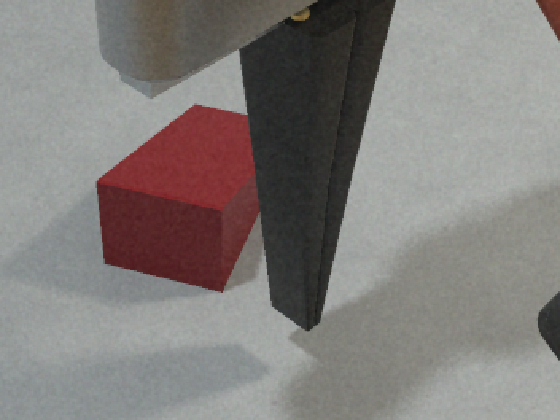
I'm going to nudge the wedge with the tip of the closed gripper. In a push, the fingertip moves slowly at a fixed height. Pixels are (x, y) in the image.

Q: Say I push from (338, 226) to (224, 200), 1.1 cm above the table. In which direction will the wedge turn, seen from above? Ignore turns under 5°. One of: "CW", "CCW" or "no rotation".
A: no rotation
